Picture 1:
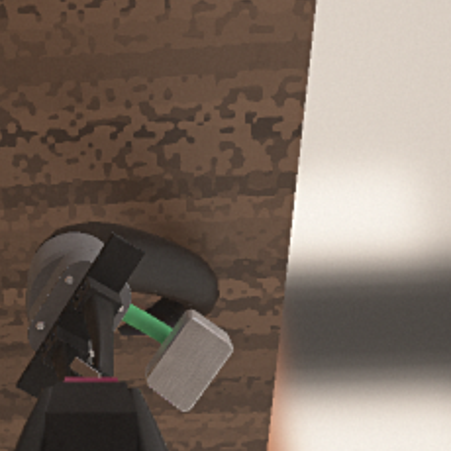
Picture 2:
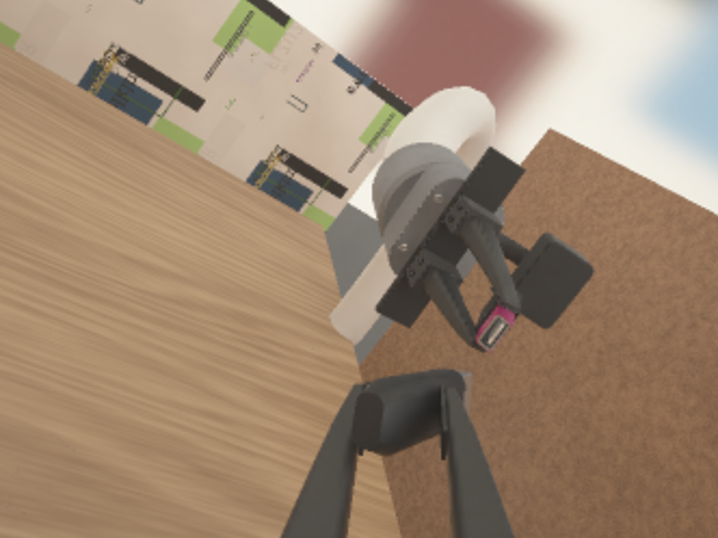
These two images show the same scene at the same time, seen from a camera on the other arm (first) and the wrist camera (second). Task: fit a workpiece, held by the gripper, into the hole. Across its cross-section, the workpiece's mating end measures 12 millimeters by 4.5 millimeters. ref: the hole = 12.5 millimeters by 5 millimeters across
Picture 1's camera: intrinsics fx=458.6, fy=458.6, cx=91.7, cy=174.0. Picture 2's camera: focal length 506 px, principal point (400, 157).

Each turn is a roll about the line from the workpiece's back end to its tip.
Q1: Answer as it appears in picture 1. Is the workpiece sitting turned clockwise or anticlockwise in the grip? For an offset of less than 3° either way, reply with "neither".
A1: anticlockwise

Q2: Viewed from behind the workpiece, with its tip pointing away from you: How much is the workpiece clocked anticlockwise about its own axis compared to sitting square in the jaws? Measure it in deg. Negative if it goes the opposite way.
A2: -6.8

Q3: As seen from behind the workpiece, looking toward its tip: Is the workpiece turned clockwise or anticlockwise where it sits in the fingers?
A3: clockwise

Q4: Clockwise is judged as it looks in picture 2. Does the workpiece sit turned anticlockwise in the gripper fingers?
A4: no
